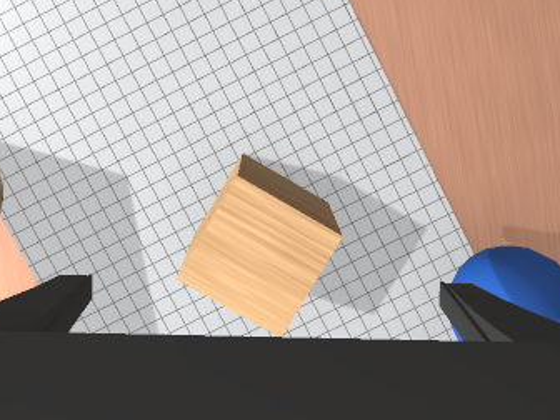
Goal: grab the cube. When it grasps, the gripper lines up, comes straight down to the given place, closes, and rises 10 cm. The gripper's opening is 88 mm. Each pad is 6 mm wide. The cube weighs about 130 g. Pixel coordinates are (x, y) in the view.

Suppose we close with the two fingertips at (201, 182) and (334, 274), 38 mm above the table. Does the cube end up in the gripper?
Yes
